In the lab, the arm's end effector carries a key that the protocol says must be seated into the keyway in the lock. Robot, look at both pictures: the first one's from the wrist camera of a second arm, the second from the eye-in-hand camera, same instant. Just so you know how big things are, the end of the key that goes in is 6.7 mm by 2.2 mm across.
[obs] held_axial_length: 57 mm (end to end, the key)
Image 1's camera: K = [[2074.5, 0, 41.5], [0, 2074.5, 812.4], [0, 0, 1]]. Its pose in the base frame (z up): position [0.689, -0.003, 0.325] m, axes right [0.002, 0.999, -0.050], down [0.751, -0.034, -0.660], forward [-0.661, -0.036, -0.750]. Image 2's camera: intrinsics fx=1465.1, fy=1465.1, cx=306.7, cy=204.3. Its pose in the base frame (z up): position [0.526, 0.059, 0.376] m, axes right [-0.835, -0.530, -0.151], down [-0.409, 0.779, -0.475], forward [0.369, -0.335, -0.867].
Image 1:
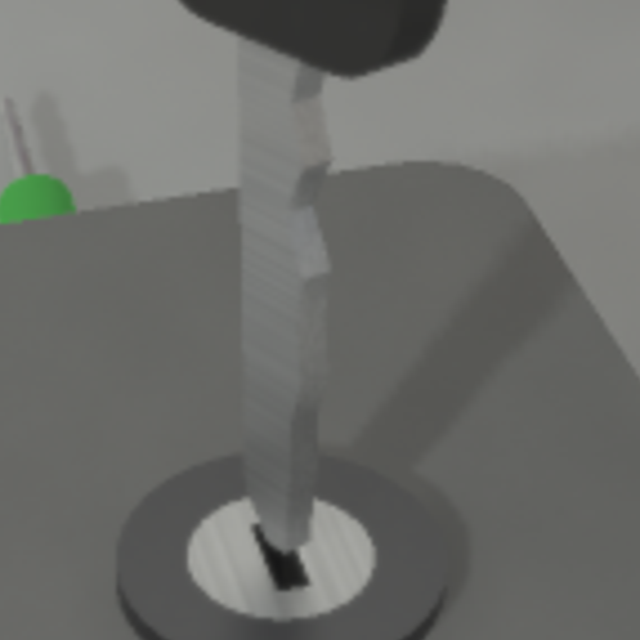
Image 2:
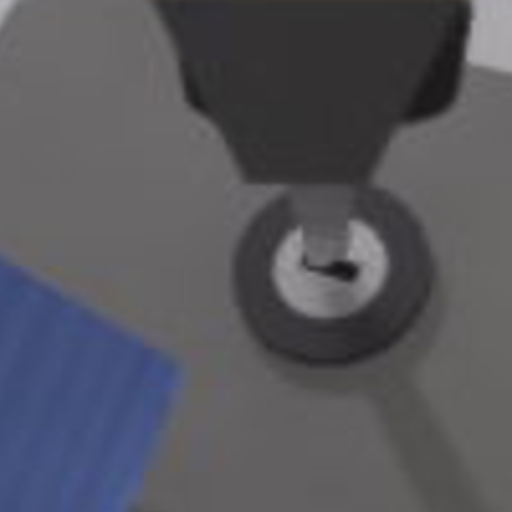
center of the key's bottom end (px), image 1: (288, 541)
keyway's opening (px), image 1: (280, 555)
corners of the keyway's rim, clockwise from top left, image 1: (249, 525), (284, 519), (312, 586), (276, 592)
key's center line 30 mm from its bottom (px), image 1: (287, 102)
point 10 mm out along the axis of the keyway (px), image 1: (286, 439)
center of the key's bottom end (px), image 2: (317, 256)
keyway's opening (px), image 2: (330, 266)
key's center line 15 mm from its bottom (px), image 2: (318, 198)
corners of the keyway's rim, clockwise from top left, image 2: (305, 248), (363, 265), (355, 284), (297, 267)
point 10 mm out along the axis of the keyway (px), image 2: (317, 225)
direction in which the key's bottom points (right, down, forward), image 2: [0.00, 0.42, 0.91]
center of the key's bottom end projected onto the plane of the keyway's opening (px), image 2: (320, 265)
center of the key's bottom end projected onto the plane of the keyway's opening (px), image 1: (287, 565)
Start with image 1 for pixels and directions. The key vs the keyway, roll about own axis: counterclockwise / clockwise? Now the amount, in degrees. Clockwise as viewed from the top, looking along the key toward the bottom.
counterclockwise, 21°
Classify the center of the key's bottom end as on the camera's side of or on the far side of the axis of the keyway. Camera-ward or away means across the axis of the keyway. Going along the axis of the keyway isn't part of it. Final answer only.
camera's side
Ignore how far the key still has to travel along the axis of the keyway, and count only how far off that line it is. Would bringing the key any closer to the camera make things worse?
Yes
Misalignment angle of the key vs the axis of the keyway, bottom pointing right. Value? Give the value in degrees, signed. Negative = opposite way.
3
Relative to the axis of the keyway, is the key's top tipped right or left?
left
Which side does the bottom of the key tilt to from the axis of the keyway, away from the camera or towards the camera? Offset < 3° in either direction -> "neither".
towards
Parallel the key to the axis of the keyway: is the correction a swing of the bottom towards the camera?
no
